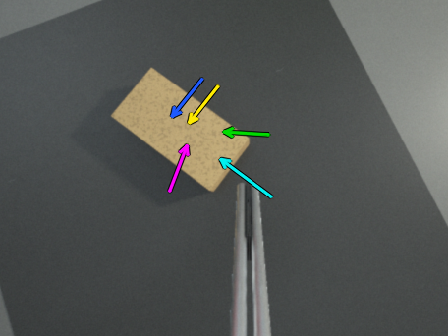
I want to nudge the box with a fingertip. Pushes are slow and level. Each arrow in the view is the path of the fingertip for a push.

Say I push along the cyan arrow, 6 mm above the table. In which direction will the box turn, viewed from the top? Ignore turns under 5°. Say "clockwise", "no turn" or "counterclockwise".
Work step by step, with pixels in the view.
The push goes from (271, 196) to (221, 159).
In the view, it goes mostly left.
The center of mass is at (183, 130).
The push's line passes through the center of mass.
Pushing left, through the center of mass, slides it with almost no turn.
Answer: no turn
